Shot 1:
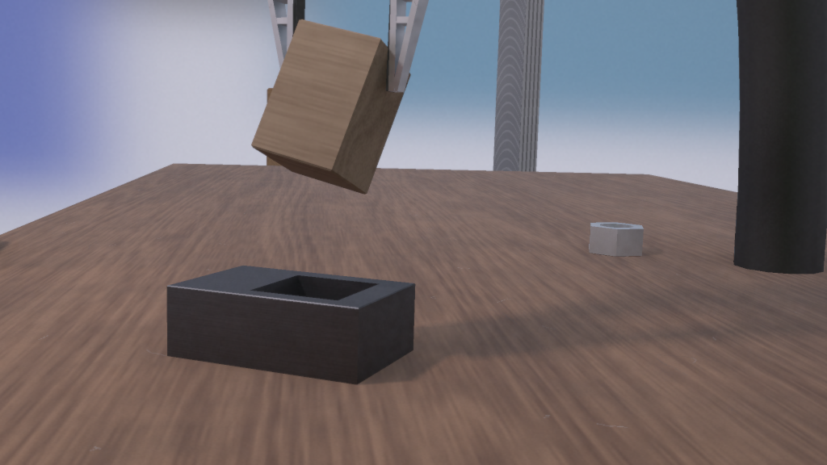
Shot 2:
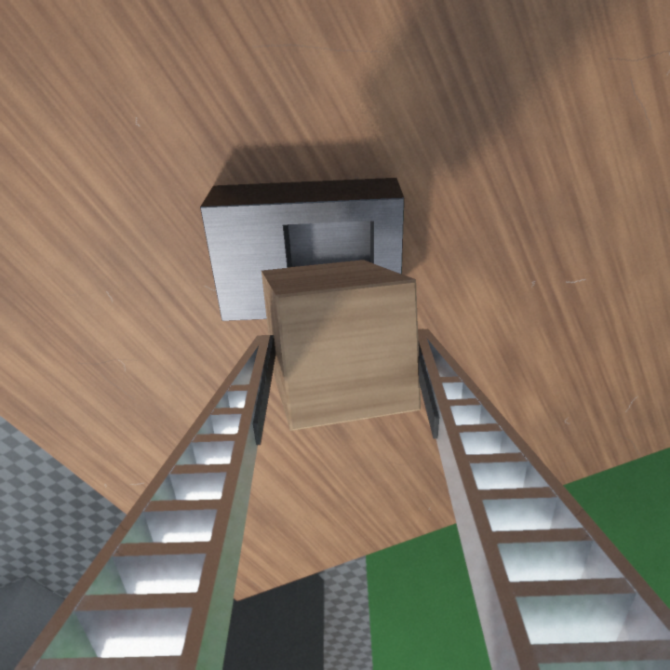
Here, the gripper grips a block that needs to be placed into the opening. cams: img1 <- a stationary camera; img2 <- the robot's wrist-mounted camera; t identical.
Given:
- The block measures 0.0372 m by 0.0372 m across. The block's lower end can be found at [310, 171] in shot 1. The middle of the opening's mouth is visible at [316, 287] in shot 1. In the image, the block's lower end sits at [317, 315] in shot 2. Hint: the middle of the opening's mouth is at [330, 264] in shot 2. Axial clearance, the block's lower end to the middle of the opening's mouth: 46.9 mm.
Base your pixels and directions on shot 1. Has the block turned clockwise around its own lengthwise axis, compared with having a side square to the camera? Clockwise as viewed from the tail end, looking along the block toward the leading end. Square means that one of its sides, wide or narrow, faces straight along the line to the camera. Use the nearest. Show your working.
Across its leading end, its midline runs from [273, 160] to [348, 183]
Square to the camera, that would run from [268, 155] to [351, 187]
So it's rolled about 29° clockwise
Final answer: Yes
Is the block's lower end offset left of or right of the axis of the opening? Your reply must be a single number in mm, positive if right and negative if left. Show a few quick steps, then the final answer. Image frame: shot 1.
Leading end at [310, 171], opening at [316, 287]
Gap along the axis ≈ 46.9 mm
Pushed straight in, it lands at [308, 285]
Its miss has a component of 8.0 px left
Scale that way ≈ 2.45 px/mm
Offset = 8.0 / 2.45 = 3.3 mm
Final answer: -3.3
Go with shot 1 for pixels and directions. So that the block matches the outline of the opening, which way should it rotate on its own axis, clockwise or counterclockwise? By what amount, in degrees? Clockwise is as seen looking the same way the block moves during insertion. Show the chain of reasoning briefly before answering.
Across its leading end, its midline runs from [273, 160] to [348, 183]
Matched to the opening, that would run from [273, 160] to [348, 183]
So it's rolled about 0°
Final answer: 0 degrees
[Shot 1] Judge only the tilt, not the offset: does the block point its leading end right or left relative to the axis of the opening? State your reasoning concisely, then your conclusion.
Leading end at [310, 171]
50 mm back along its center line: [352, 58]
If it were straight, that would be at [311, 46]
The difference has a component of 41.4 px right
At about 2.48 px/mm, that's 41.4 / 2.48 = 16.7 mm
Its tail end leans asin(16.7 / 50) = 20° that way, so its leading end points left
Final answer: Left
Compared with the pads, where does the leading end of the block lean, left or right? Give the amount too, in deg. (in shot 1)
Left, 12 degrees
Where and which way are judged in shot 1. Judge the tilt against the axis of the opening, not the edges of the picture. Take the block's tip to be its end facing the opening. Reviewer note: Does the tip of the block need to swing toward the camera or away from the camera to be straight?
The tip needs to swing 11° away from the camera.
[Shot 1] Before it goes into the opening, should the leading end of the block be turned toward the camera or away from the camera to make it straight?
away
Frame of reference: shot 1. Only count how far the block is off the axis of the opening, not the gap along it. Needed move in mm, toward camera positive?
4.1 mm
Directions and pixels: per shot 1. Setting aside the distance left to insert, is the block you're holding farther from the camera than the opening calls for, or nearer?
Farther
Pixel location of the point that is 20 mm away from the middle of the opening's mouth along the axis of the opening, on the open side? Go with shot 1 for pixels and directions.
[317, 238]
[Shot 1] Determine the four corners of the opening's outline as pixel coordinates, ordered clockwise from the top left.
[249, 290], [297, 275], [379, 283], [337, 300]
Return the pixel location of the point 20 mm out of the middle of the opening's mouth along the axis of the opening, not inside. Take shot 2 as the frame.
[330, 285]
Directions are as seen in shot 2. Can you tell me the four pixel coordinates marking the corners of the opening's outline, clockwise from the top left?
[282, 224], [374, 220], [374, 300], [290, 304]
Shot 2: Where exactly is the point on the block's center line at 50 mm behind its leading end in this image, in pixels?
[348, 351]
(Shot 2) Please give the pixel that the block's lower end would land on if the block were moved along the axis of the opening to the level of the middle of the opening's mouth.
[319, 260]
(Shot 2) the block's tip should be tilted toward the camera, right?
yes
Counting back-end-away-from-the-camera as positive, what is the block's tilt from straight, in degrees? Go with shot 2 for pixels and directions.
-20 degrees
